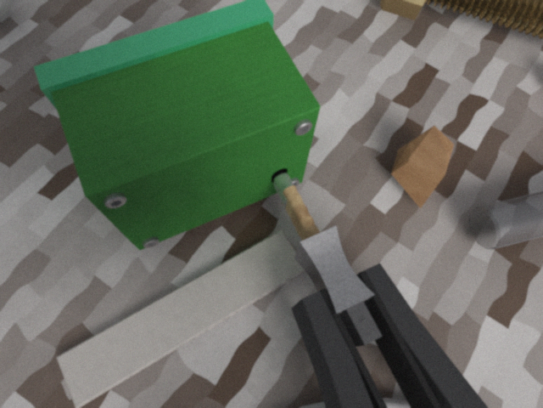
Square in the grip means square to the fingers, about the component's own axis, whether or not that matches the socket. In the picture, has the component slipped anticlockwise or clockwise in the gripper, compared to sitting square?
anticlockwise
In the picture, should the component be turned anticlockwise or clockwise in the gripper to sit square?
clockwise
